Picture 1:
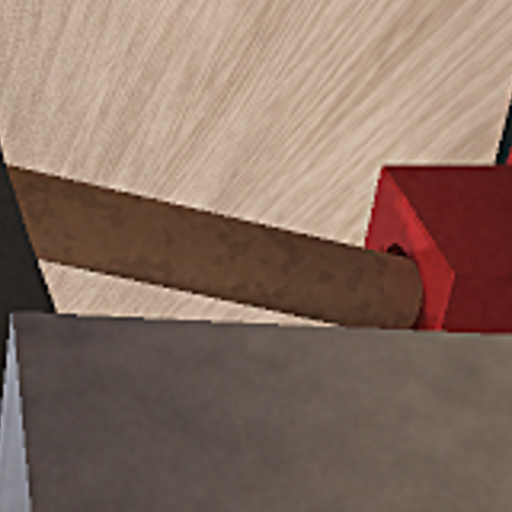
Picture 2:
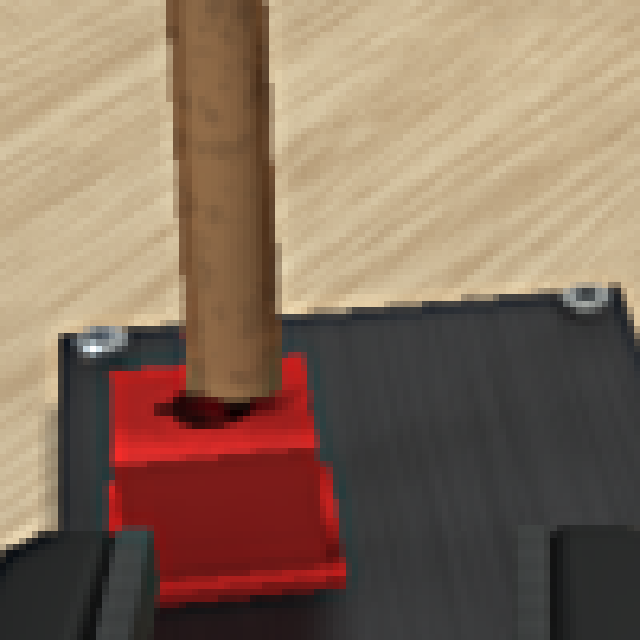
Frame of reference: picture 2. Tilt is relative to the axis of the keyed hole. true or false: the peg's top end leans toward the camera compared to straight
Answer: false

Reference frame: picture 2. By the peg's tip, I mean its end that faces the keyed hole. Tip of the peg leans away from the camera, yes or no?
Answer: No

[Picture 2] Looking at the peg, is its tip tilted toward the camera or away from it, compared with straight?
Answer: toward

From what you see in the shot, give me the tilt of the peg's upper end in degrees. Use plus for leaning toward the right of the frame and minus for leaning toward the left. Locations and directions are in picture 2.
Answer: 3°

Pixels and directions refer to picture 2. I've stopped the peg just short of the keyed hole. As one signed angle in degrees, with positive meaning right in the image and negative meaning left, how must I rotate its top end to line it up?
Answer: -3°

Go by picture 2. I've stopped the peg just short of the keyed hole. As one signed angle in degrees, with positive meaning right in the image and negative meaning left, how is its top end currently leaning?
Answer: 3°

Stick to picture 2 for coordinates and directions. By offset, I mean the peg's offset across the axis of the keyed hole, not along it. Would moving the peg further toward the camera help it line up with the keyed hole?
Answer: Yes

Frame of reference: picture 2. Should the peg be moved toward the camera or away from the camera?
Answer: toward the camera

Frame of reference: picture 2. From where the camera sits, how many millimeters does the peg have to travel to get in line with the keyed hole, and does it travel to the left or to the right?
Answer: 3.5 mm, to the left

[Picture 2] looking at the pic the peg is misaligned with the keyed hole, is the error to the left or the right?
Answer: to the right

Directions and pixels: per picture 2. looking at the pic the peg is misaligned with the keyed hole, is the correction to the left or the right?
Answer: to the left
